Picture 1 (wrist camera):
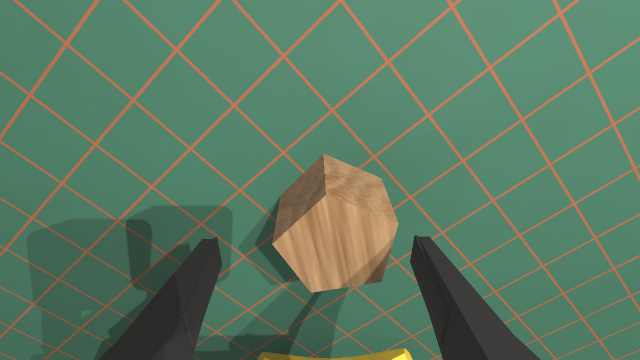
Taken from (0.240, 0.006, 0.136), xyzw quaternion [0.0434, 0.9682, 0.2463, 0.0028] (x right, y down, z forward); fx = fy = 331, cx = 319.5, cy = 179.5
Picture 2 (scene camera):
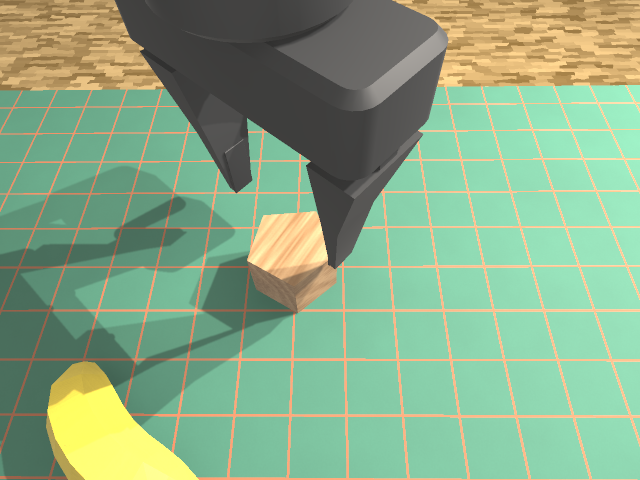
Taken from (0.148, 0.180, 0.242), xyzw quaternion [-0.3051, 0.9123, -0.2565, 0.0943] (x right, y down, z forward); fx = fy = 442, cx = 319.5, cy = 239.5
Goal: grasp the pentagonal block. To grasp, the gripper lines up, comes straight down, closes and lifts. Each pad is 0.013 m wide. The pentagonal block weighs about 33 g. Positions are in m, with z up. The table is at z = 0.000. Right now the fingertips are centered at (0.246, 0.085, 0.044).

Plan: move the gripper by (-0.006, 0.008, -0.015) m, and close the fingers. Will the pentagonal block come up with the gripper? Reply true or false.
true

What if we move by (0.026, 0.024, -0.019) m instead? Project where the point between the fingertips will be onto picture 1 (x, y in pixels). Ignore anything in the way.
(263, 267)
